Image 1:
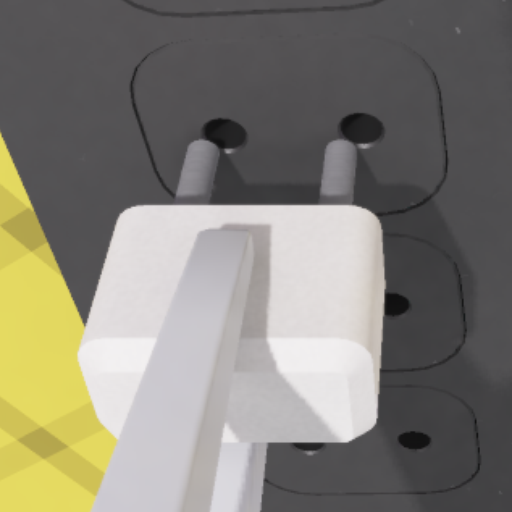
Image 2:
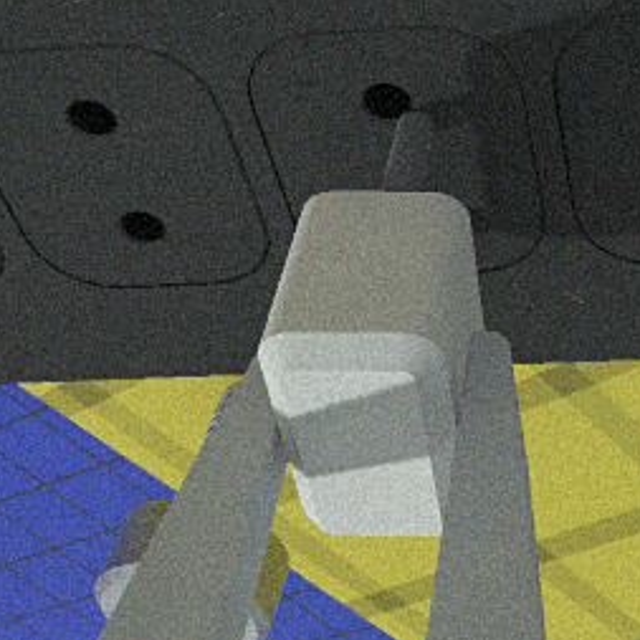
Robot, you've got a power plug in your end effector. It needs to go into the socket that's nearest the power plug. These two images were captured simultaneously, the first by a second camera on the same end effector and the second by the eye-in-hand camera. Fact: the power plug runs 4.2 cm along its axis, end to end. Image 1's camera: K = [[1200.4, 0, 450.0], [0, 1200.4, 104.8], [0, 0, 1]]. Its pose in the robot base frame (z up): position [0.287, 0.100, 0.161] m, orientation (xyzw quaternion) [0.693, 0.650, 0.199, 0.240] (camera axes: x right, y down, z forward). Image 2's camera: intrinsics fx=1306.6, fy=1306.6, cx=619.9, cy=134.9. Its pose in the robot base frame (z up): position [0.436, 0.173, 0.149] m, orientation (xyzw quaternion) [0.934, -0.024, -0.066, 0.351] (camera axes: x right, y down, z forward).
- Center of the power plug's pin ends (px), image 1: (272, 149)
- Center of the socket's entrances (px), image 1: (292, 133)
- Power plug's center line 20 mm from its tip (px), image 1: (254, 257)
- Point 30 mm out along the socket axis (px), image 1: (259, 304)
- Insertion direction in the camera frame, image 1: [0.03, -0.65, 0.76]
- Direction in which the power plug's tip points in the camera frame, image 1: [0.01, -0.65, 0.76]
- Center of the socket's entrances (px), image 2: (402, 161)
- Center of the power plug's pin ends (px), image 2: (425, 181)
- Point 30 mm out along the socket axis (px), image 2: (360, 347)
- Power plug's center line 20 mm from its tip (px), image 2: (400, 296)
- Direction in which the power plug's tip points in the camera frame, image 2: [0.03, -0.64, 0.77]
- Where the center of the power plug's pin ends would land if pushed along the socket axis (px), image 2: (426, 178)
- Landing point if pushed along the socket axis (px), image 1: (273, 146)

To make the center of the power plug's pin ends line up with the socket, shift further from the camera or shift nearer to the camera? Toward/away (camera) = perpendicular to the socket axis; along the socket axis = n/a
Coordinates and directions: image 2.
Nearer

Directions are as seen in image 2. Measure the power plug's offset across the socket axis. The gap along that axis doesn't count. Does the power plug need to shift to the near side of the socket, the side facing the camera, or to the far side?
near

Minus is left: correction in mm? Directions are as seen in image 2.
-3.3 mm

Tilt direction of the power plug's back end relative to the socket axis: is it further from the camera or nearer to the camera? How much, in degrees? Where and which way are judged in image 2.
1° nearer

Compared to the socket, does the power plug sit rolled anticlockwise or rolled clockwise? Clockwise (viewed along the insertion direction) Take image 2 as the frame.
Clockwise

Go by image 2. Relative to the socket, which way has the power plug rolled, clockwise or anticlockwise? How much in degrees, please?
4° clockwise

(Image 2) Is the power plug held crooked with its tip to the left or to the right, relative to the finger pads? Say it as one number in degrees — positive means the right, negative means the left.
0
